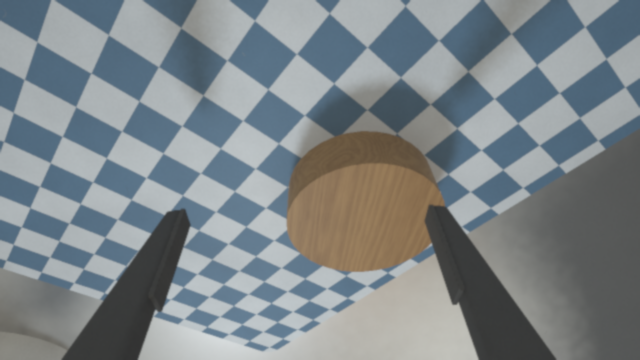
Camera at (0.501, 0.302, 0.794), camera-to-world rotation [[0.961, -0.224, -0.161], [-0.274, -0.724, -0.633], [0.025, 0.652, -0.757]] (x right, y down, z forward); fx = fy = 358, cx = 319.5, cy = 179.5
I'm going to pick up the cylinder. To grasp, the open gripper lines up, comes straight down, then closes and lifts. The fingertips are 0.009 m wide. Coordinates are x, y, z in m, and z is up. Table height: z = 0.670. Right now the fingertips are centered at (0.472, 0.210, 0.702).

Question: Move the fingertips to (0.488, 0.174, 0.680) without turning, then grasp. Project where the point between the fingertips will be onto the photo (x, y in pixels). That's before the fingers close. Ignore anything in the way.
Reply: (361, 224)

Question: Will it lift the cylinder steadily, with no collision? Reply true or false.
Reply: true

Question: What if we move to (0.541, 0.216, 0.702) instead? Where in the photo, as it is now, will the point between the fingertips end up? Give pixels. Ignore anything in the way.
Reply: (501, 158)

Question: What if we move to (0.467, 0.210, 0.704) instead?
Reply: (294, 221)

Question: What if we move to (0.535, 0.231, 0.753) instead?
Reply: (581, 265)
